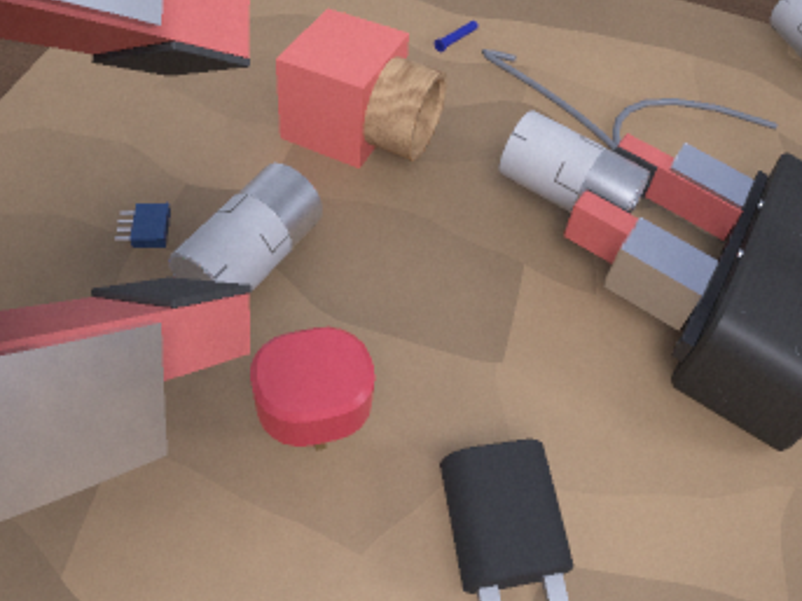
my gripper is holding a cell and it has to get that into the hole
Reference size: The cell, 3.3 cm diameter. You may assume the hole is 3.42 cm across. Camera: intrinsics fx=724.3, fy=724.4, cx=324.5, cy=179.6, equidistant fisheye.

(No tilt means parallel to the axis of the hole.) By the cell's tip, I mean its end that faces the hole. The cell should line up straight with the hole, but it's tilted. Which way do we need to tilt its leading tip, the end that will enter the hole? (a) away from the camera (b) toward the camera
b
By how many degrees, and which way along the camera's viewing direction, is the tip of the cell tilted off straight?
8° away from the camera
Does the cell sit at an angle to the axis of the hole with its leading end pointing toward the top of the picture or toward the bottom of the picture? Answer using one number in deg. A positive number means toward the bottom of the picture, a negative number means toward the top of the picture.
-7
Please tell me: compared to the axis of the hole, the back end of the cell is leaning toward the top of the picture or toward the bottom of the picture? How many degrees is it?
down, 7°
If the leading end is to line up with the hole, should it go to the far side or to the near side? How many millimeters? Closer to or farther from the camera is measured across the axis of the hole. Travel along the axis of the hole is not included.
Unclear from this view: somewhere between 10.0 mm to the near side and 9.0 mm to the far side. A closer look or another angle would help.
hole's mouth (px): (429,116)
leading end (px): (517,142)
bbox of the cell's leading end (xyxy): [498, 110, 534, 174]
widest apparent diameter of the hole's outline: 72 px
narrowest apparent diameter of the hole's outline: 17 px
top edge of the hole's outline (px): (441,82)
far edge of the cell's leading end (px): (525,146)
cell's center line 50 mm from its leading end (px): (612,193)
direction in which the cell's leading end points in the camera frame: [-0.76, -0.46, 0.45]
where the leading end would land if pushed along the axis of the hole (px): (432,111)
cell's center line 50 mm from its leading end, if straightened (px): (618,180)
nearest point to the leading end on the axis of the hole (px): (514,147)
